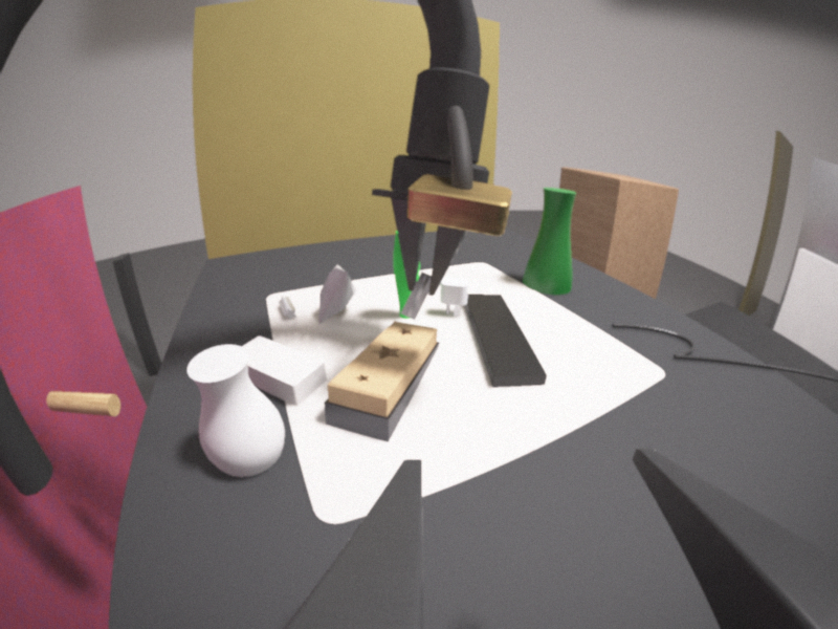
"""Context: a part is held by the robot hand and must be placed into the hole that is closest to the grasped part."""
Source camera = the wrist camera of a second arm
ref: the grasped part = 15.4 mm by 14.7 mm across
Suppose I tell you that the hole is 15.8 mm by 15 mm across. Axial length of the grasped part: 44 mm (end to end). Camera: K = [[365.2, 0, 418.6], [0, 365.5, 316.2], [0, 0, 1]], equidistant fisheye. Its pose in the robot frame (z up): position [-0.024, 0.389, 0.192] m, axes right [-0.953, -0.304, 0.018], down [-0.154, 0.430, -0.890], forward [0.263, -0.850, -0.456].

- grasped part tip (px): (408, 317)
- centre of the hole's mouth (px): (405, 331)
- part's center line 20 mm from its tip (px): (417, 298)
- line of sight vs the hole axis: 66.6°
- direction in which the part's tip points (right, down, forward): [-0.45, 0.89, 0.05]
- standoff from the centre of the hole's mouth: 0.011 m
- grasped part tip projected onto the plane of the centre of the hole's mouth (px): (407, 328)

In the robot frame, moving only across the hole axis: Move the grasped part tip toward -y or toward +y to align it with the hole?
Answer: +y

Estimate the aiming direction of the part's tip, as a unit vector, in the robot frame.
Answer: [0.30, 0.48, -0.82]

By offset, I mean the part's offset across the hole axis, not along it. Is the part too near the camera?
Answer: No

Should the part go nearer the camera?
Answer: Yes

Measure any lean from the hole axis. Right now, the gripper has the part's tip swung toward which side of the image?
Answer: Left

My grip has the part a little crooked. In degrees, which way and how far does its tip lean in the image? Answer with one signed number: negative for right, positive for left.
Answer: 24.1°

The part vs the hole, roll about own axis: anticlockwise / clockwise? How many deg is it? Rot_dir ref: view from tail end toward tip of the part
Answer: Hard to tell from this view: somewhere between 8.0° clockwise and 22.0° anticlockwise. A closer look or another angle would help.

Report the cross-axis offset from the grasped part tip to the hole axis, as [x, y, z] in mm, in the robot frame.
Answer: [-0.7, 9.7, 1.1]

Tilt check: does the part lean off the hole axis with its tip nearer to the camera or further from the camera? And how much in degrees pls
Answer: 17.1° nearer
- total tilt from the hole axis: 29.2°
